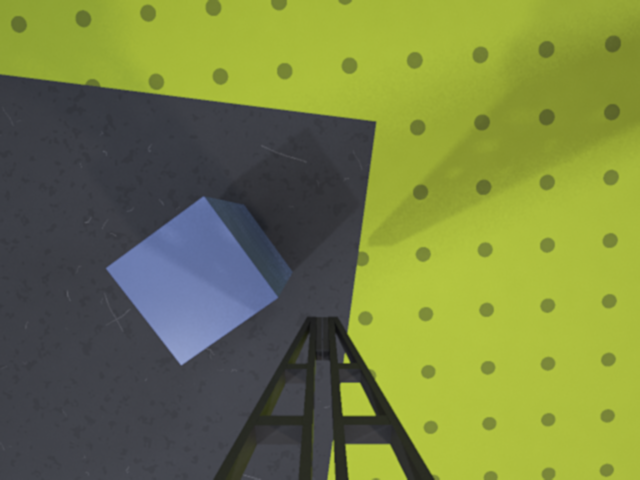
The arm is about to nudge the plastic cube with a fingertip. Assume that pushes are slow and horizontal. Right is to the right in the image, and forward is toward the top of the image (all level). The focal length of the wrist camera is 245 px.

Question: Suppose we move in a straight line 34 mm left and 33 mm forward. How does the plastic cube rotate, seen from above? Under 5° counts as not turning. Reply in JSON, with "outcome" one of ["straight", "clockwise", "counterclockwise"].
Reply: {"outcome": "counterclockwise"}

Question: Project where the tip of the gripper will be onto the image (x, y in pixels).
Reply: [242, 247]

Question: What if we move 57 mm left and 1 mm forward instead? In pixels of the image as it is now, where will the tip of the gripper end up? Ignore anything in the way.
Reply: [192, 317]

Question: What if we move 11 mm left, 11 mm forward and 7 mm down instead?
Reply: [298, 291]

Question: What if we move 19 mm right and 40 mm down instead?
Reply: [353, 294]
